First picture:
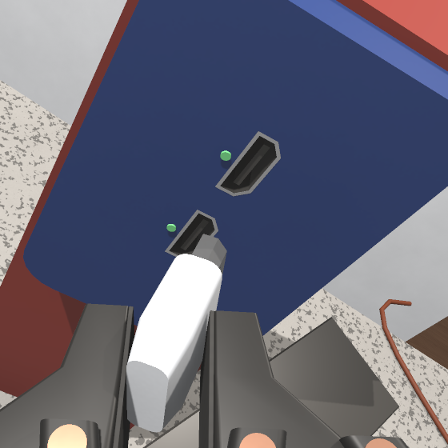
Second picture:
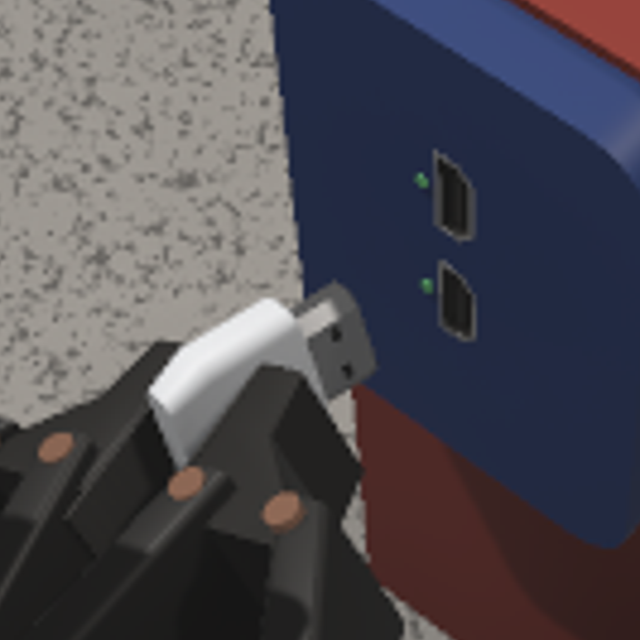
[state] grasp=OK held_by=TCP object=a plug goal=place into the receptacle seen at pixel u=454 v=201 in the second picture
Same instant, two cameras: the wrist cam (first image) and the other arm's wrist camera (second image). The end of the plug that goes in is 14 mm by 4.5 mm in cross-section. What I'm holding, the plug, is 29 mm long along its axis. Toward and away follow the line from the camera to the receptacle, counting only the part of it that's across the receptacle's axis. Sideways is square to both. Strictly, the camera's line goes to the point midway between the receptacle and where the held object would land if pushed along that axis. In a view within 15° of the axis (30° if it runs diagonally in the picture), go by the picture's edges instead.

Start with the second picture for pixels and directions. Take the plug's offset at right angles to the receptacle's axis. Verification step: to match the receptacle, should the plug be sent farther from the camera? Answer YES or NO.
NO
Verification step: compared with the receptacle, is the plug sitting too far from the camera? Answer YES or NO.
YES
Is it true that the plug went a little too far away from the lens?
Yes
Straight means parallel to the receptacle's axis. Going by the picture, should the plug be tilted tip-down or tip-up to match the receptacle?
tip-up
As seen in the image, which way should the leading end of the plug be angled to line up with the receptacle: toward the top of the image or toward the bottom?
top
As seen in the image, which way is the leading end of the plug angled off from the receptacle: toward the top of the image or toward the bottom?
bottom
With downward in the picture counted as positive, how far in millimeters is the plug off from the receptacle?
+4 mm
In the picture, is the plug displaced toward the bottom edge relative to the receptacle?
Yes
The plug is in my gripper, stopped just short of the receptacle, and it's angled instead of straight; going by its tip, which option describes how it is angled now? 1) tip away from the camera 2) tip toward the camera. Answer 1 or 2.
2
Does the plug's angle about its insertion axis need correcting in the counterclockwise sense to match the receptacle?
No.
